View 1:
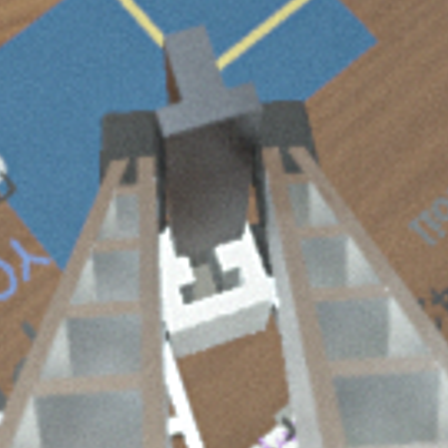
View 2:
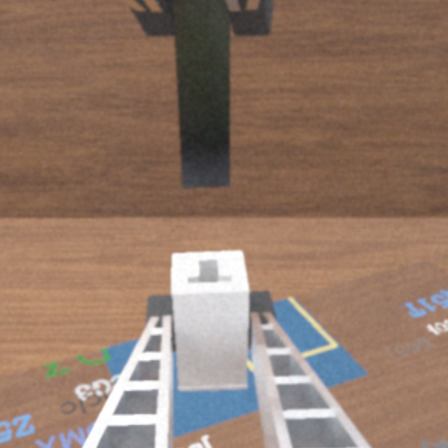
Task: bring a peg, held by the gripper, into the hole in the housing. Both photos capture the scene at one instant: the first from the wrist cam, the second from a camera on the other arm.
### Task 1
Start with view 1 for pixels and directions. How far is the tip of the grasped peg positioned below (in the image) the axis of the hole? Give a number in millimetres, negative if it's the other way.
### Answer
-2.6
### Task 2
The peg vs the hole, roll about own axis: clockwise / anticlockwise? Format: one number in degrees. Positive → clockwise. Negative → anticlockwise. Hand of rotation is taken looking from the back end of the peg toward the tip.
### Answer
+2
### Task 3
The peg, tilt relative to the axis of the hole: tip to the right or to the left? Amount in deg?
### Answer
0 degrees
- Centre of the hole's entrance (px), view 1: (204, 263)
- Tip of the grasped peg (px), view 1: (199, 215)
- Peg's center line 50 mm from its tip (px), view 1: (198, 121)
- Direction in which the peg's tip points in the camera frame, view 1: [0.06, 0.34, 0.94]
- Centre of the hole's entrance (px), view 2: (208, 270)
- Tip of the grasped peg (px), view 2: (205, 178)
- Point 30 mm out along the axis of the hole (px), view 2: (206, 169)
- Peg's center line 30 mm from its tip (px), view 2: (202, 55)
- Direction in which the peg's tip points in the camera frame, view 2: [0.05, 0.83, 0.56]
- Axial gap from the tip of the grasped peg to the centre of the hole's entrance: 26.4 mm
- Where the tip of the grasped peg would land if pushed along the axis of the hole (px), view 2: (208, 265)
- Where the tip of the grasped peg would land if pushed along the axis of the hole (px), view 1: (199, 249)
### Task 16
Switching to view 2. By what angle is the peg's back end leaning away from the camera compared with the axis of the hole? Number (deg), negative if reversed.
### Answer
0
